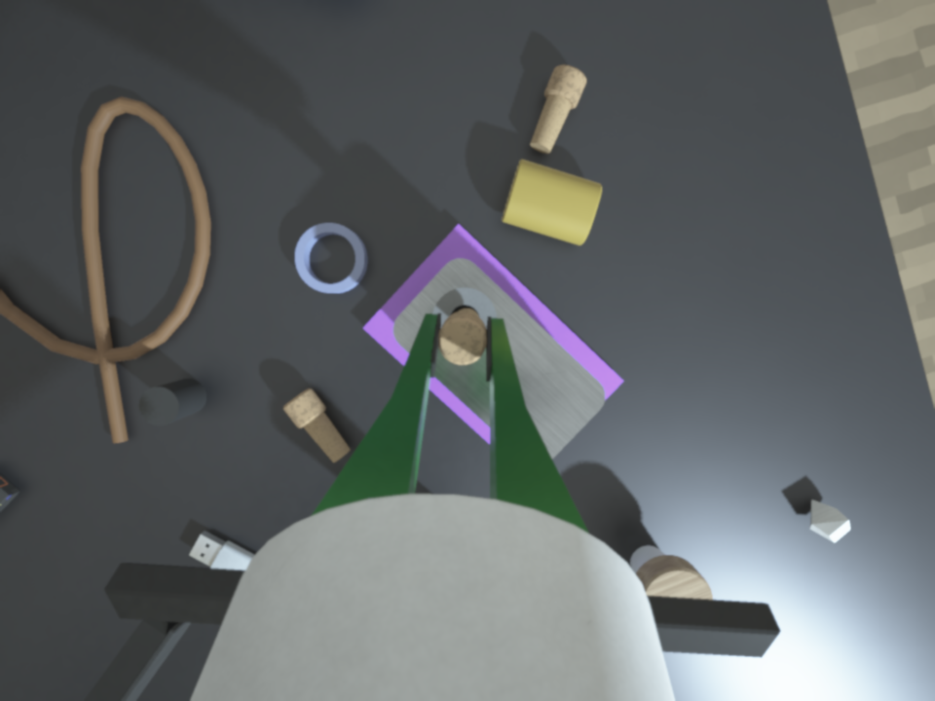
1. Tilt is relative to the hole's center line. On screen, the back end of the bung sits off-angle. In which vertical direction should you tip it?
Up
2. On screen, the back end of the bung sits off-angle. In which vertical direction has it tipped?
Down
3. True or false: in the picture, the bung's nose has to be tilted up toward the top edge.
False
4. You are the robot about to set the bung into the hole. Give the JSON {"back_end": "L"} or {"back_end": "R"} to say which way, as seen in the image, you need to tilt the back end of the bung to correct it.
{"back_end": "R"}
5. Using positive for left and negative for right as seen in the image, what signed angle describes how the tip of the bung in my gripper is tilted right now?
-3.3°
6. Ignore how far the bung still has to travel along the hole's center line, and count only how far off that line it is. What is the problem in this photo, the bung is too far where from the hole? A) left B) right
B
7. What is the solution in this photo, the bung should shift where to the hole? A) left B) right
A
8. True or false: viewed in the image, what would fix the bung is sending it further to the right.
False
